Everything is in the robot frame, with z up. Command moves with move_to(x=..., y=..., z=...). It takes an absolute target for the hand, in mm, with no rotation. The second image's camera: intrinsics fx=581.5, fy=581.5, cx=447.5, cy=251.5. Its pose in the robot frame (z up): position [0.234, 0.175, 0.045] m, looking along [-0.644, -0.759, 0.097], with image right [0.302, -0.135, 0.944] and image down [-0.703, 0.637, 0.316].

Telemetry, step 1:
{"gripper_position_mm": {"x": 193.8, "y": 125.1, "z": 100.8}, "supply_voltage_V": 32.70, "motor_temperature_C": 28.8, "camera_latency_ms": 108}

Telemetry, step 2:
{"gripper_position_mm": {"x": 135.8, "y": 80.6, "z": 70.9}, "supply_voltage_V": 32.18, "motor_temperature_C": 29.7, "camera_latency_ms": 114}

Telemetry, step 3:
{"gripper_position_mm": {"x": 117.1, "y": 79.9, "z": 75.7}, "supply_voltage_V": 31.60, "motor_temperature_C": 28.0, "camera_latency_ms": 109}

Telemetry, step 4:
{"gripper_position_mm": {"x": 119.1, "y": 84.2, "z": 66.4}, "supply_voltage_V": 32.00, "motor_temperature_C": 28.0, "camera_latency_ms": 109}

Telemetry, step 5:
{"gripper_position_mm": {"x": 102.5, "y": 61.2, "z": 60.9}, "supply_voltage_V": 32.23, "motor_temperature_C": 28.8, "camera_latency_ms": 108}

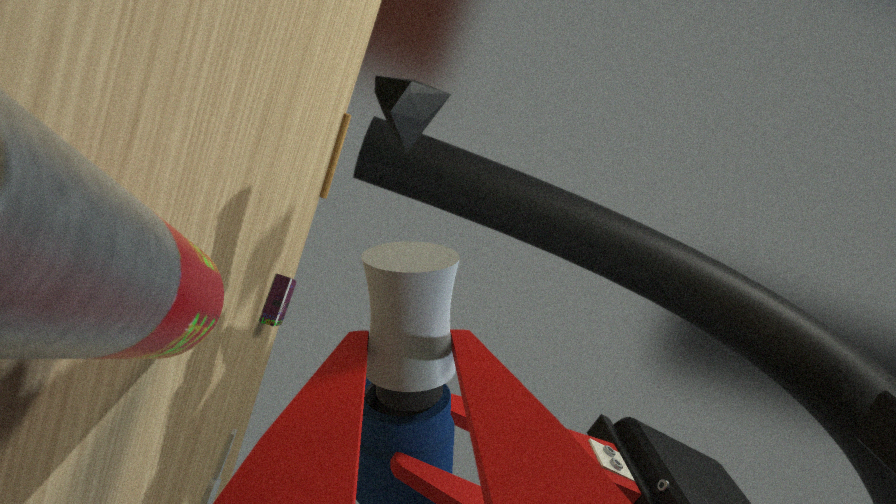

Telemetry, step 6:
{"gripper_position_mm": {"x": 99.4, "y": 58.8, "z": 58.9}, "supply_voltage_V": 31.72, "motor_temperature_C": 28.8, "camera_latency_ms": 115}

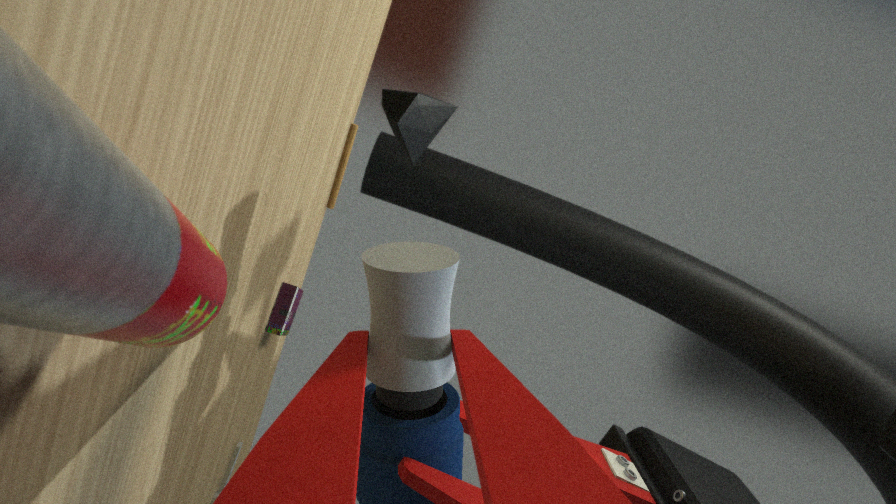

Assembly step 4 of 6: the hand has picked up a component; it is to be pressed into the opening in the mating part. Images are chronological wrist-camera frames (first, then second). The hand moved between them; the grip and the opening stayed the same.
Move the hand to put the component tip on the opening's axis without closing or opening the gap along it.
move_to(x=99.5, y=59.1, z=58.9)
